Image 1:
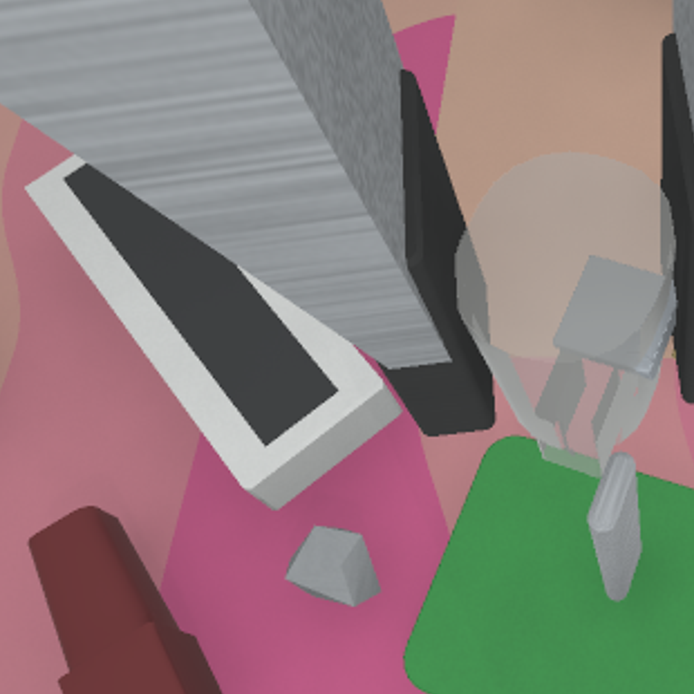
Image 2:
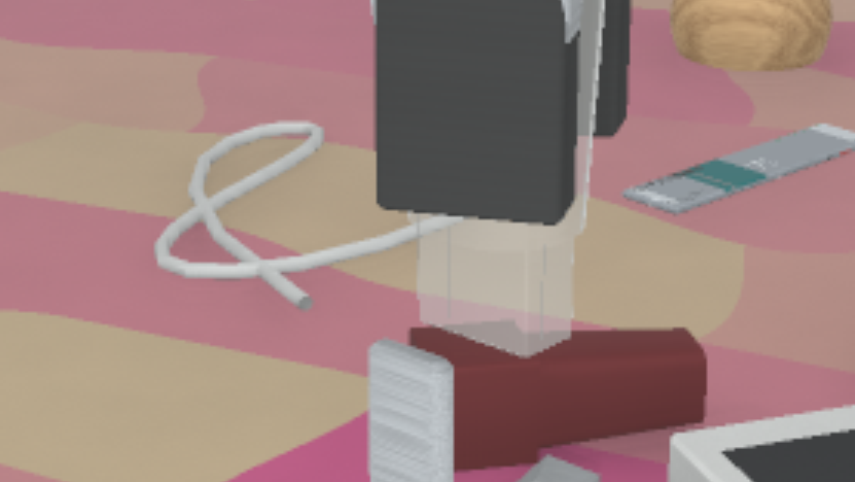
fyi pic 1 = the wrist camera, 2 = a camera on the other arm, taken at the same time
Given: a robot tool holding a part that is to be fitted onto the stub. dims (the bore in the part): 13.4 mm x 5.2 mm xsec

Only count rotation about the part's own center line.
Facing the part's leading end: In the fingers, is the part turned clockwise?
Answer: no

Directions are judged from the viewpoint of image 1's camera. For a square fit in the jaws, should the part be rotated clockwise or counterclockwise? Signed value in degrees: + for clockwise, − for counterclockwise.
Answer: -27
